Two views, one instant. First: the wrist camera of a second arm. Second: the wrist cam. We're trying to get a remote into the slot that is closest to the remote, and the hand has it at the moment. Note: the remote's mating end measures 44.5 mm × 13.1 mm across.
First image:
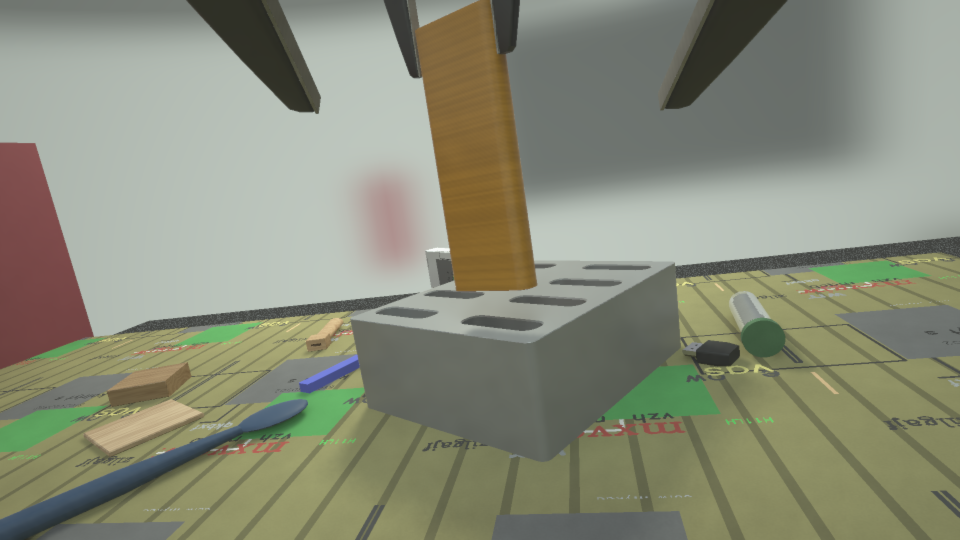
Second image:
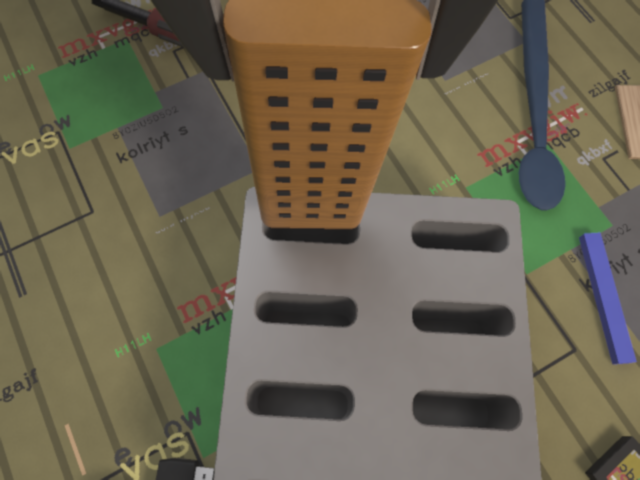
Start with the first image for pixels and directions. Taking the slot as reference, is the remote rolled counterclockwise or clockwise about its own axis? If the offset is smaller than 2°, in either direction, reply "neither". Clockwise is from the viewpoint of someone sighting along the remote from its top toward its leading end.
counterclockwise

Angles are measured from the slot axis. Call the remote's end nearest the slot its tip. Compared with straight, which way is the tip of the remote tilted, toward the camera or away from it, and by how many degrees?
Toward the camera, 3.6°

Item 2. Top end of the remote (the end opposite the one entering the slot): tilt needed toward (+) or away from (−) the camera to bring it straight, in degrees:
3.6°

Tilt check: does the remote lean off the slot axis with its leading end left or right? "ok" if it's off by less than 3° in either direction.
ok
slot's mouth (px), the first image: (500, 322)
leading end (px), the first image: (495, 288)
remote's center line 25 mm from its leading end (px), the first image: (487, 236)
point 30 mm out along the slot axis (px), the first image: (491, 261)
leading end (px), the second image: (311, 214)
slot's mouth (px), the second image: (311, 227)
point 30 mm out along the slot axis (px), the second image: (310, 202)
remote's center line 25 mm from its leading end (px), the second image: (313, 192)
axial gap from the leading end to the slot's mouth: 17 mm
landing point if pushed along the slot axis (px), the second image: (311, 227)
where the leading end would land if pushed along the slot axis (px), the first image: (500, 322)

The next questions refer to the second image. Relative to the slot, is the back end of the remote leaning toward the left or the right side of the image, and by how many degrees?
Toward the right side, 2.3 degrees

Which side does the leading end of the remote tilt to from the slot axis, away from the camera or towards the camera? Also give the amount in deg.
2.7° away

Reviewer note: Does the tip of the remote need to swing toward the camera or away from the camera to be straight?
The tip needs to swing 2.7° toward the camera.
